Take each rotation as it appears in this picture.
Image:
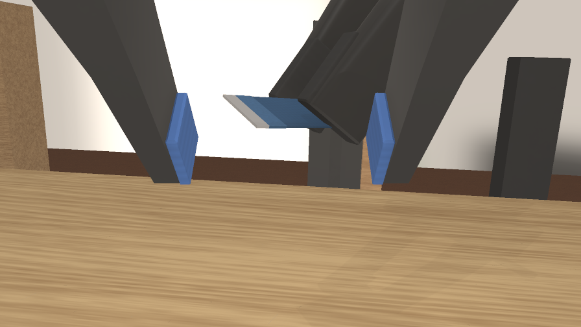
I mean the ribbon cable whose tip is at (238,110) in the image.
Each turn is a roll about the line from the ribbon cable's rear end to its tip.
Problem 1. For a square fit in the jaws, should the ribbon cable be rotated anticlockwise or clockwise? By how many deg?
19 degrees anticlockwise

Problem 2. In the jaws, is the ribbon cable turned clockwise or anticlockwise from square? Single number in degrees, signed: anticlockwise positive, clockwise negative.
-19
